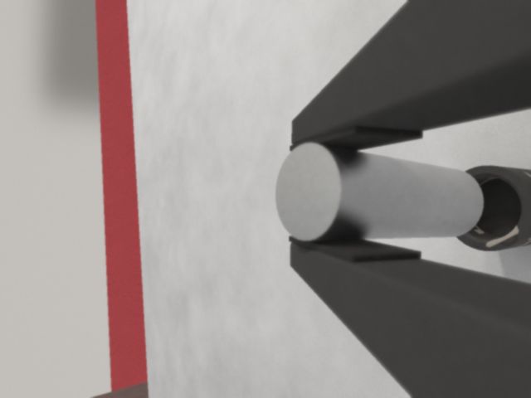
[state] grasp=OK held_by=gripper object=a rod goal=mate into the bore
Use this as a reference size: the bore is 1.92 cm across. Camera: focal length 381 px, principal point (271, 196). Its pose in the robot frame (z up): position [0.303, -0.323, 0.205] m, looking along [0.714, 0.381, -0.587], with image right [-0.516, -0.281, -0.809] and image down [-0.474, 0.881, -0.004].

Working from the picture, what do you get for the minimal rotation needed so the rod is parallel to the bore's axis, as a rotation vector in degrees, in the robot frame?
[-3, -1, 0]
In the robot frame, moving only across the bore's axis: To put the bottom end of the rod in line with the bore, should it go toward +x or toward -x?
-x
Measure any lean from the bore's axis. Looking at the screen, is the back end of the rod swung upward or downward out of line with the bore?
upward
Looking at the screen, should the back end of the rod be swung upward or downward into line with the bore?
downward
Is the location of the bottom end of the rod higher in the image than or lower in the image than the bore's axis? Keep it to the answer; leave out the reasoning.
higher
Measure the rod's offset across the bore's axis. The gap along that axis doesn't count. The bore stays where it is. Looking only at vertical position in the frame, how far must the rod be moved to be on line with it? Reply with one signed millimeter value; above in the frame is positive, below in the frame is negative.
-1.8 mm
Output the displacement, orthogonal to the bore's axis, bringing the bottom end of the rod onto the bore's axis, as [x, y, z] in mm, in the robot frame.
[-1.3, 1.3, 0.0]
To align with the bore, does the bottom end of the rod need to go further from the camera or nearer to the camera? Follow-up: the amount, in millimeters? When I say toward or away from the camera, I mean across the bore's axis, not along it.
0.4 mm nearer
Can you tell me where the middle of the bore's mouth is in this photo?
(484, 208)
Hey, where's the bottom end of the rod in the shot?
(447, 202)
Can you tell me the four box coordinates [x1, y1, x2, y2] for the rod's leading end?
[416, 168, 483, 237]
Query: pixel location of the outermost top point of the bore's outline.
(483, 176)
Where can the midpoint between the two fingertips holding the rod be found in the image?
(315, 193)
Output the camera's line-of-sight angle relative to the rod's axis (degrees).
29
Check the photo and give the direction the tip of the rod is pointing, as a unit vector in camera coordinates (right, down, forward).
[0.80, 0.05, 0.59]
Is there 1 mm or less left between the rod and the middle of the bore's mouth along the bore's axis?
no
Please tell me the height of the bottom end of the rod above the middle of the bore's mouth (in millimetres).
19.9
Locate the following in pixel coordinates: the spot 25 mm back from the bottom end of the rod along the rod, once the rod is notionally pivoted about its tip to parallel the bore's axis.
(389, 203)
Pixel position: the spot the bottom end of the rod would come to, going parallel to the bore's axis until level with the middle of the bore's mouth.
(482, 202)
